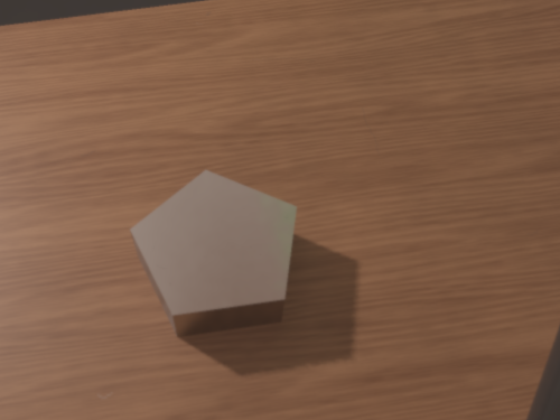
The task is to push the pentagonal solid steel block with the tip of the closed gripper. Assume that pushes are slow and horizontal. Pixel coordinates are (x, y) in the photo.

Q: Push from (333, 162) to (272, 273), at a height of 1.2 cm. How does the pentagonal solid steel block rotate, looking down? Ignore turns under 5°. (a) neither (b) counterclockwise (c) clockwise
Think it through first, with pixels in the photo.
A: In the photo, it goes mostly down.
The center of mass is at (218, 254).
The push's line passes right of the center of mass.
Pushing down, right of the center of mass, turns it clockwise.
Answer: c
